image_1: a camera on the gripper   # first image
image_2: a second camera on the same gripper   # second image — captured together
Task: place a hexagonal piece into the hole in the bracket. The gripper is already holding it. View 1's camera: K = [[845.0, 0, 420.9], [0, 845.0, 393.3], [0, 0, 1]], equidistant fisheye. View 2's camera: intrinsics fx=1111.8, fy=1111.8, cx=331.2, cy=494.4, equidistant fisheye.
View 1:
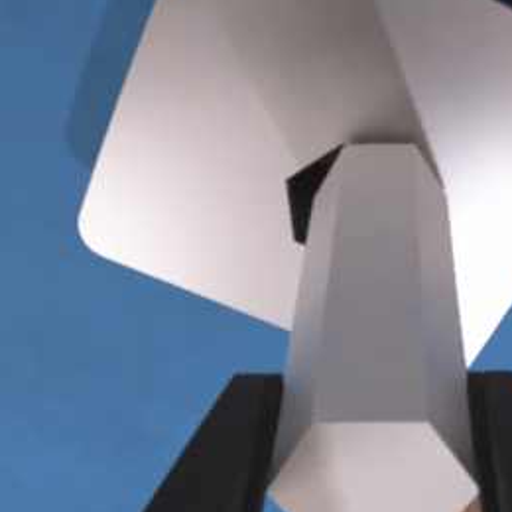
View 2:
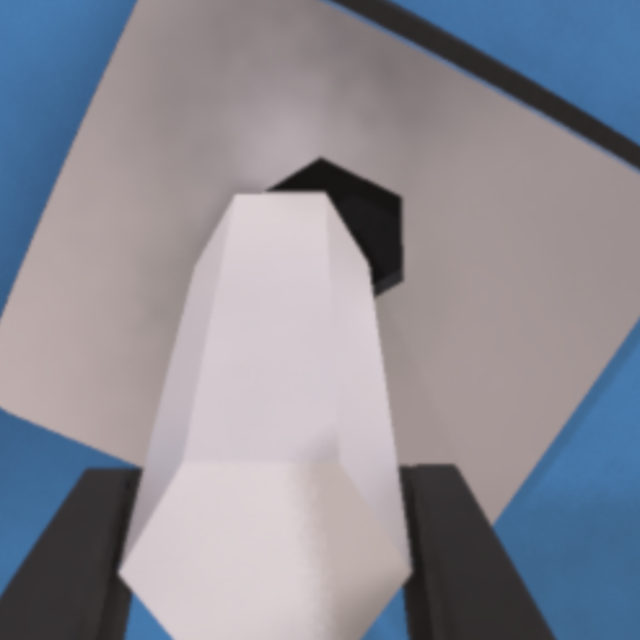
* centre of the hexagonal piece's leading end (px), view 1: (380, 196)
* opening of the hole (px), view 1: (348, 207)
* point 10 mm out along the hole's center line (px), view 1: (346, 223)
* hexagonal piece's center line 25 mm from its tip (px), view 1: (379, 243)
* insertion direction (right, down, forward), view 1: [-0.02, -0.61, 0.79]
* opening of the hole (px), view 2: (324, 243)
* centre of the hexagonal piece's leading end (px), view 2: (281, 265)
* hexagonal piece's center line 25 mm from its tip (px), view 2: (278, 311)
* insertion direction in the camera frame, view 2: [-0.02, -0.56, 0.83]
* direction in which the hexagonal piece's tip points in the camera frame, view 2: [-0.02, -0.53, 0.85]
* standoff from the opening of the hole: 2 mm
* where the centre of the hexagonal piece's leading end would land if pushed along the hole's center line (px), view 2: (281, 260)
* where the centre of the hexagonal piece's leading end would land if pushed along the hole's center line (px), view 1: (380, 193)

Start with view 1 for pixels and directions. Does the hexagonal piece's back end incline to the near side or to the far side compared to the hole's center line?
far side

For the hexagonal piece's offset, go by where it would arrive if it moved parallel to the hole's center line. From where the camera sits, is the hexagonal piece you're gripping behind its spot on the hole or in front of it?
In front

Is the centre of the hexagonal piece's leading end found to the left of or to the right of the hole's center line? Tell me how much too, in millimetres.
8 mm right

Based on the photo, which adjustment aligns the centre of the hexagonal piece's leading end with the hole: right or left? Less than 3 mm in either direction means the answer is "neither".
left

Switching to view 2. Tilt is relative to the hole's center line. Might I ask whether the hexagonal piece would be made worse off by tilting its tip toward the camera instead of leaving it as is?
No

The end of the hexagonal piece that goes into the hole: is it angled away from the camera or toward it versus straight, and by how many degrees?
Away from the camera, 2°
